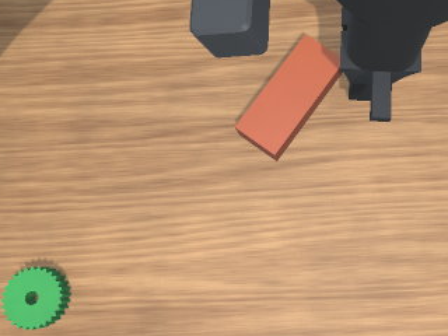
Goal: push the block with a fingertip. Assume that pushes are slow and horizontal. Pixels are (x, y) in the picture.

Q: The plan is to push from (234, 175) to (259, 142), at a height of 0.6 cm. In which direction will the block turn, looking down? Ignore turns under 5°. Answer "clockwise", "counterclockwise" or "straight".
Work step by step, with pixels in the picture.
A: In the picture, it goes mostly up.
The center of mass is at (291, 98).
The push's line passes through the center of mass.
Pushing up, through the center of mass, slides it with almost no turn.
Answer: straight
